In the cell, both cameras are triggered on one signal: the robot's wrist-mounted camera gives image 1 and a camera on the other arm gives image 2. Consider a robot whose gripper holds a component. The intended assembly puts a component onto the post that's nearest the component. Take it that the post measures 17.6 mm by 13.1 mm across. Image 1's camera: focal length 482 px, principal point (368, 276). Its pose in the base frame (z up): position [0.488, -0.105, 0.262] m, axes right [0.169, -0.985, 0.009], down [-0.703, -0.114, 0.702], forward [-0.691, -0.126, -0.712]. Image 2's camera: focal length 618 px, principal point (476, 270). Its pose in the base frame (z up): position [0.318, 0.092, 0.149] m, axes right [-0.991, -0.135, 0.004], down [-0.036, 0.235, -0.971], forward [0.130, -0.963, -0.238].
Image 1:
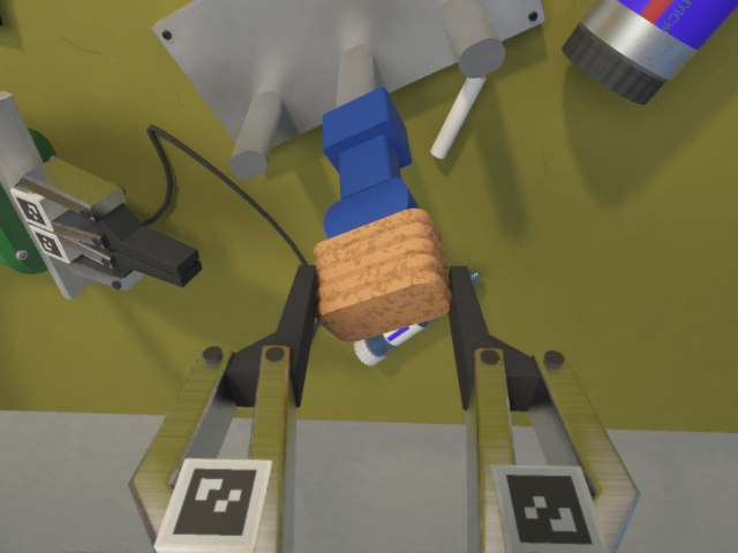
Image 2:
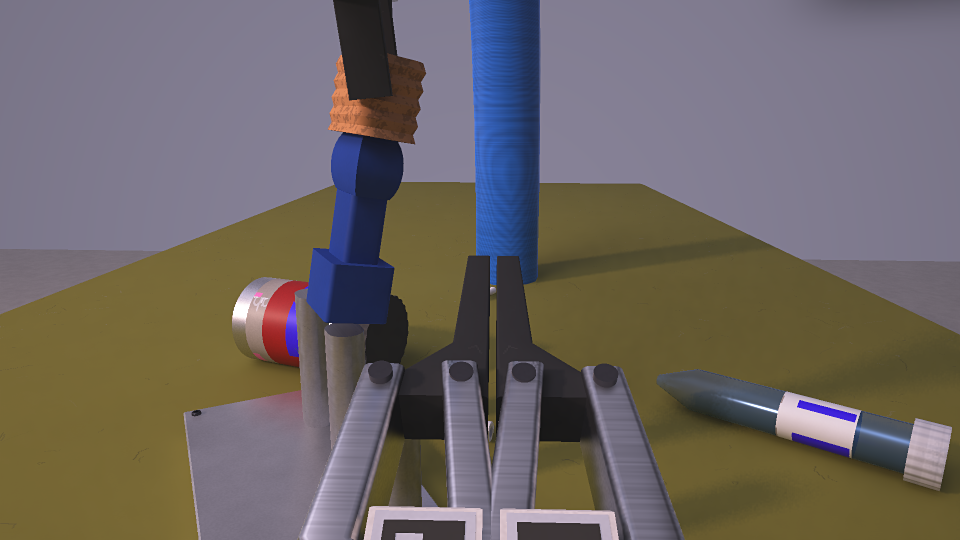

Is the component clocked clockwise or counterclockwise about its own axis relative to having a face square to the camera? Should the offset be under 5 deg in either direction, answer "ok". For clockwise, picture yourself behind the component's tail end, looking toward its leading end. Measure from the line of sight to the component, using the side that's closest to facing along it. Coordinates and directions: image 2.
counterclockwise
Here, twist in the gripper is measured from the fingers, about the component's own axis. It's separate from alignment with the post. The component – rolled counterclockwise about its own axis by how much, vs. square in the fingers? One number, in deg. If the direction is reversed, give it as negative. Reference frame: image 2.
25
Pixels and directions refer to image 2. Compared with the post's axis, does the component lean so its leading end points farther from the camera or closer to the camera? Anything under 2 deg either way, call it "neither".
neither
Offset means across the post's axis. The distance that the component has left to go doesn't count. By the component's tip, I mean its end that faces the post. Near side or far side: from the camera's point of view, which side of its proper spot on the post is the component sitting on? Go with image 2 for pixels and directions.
Far side
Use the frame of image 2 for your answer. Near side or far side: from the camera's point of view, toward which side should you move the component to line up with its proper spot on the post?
Near side
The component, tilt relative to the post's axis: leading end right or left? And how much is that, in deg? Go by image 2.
10 deg left
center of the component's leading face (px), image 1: (365, 122)
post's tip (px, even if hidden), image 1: (355, 116)
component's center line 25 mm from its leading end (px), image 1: (369, 163)
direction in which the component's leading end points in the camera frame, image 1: [-0.07, -0.81, 0.58]
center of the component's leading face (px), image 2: (345, 312)
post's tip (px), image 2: (344, 329)
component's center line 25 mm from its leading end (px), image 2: (354, 247)
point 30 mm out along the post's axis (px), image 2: (340, 249)
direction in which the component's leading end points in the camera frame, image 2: [-0.17, 0.97, 0.17]
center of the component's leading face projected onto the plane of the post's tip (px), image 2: (345, 325)
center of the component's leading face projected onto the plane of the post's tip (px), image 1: (364, 116)
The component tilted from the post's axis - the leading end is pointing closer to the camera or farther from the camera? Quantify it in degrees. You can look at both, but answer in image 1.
10 deg closer
